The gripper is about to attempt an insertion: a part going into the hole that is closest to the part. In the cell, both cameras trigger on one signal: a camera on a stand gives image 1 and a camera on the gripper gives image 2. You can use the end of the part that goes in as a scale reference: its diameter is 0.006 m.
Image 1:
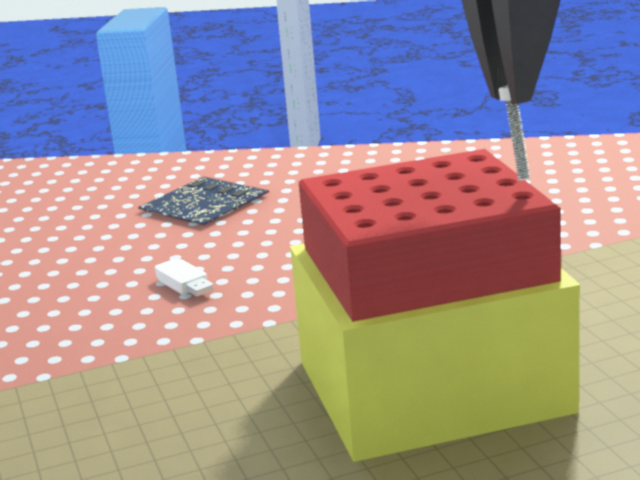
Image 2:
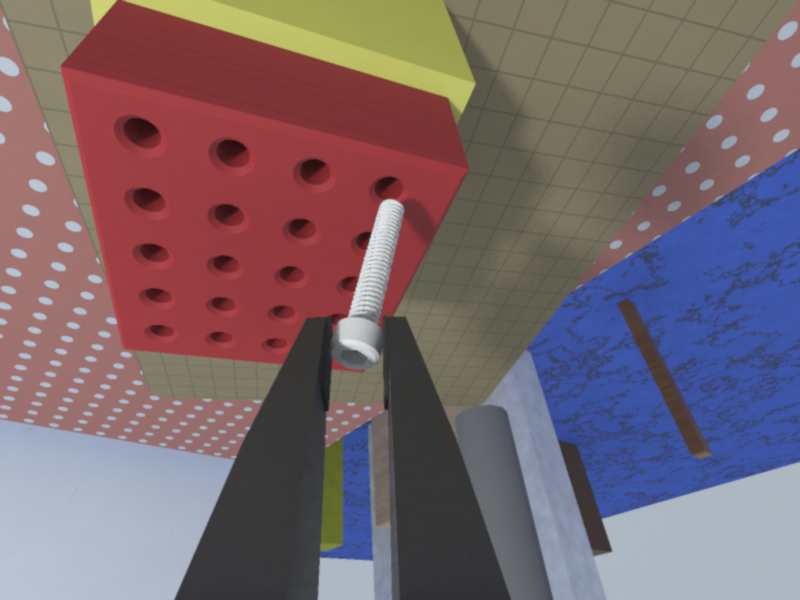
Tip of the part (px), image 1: (524, 179)
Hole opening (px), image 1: (522, 195)
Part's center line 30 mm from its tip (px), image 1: (513, 113)
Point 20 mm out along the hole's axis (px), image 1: (521, 153)
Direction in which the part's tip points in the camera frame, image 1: [0.19, 0.96, 0.19]
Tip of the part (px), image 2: (391, 208)
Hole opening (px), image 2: (389, 192)
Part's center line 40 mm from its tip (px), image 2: (356, 347)
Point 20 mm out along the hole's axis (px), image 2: (395, 248)
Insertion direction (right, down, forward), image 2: [-0.08, -0.77, 0.63]
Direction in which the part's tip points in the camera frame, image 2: [0.15, -0.76, 0.64]
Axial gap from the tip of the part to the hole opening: 7.7 mm
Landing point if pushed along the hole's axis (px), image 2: (389, 188)
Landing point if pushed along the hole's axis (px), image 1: (524, 195)
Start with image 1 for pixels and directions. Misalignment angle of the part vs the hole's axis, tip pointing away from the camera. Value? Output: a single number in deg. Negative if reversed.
-11
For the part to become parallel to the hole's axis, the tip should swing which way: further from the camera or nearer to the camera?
Further
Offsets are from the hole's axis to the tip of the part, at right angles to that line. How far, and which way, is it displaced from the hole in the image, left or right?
0.8 mm right
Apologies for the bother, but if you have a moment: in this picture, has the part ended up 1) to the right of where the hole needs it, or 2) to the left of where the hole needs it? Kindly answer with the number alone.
1
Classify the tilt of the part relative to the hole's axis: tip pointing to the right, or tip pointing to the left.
Right
